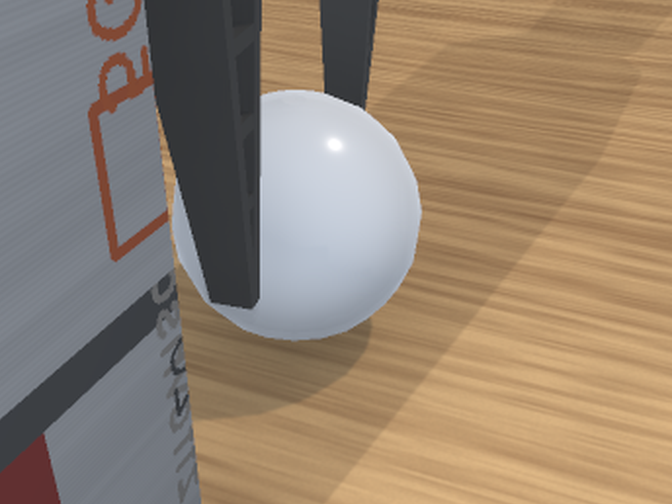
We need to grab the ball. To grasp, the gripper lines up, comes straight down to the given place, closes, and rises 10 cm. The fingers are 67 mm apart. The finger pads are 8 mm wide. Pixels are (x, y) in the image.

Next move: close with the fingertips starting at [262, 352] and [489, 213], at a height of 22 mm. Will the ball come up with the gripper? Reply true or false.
false
